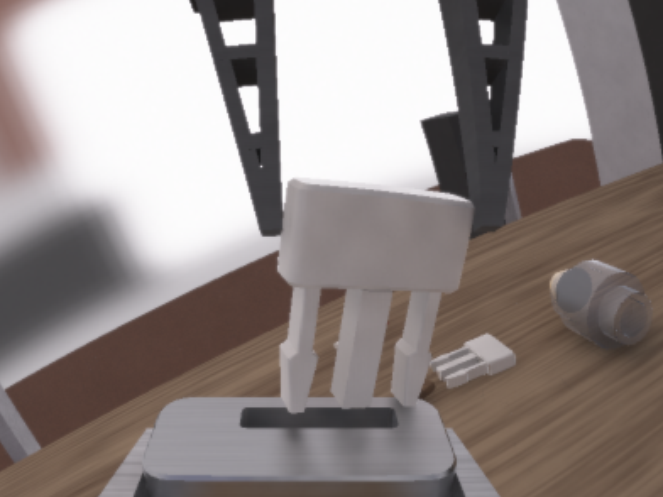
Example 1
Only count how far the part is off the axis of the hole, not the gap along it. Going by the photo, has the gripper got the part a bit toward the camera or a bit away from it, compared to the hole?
A bit away from the camera, 4.1 mm.
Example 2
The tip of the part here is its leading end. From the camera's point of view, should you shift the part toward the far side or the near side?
The near side
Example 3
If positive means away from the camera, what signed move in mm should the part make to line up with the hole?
-4.1 mm
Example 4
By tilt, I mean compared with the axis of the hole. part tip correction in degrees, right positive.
6
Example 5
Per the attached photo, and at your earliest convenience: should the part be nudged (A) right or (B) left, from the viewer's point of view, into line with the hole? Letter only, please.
B
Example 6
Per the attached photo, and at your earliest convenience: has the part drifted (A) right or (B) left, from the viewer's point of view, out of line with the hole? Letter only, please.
A
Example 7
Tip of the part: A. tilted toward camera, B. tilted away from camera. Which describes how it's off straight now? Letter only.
A
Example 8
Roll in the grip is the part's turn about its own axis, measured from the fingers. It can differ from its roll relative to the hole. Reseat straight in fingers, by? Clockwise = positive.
+17°
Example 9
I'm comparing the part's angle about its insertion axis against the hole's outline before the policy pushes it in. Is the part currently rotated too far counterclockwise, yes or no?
Yes.
